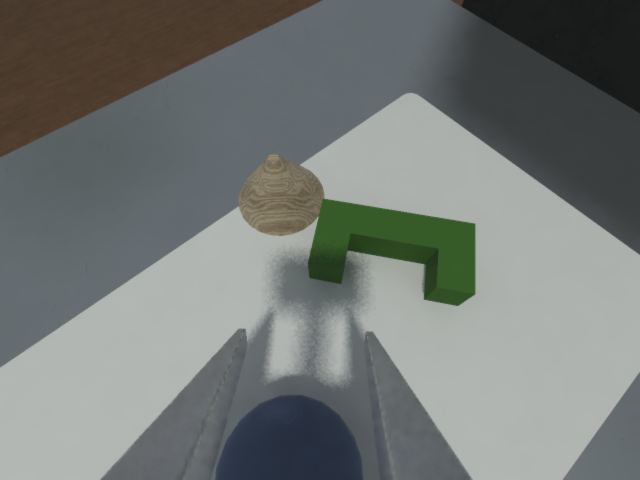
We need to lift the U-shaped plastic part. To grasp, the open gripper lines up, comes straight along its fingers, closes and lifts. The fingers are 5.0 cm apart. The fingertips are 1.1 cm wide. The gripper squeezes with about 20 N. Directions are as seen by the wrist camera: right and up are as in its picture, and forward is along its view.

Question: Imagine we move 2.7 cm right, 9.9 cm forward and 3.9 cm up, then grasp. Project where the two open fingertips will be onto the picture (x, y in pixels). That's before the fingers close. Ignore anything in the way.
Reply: [314, 243] and [383, 244]

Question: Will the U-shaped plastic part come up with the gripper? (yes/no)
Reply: no
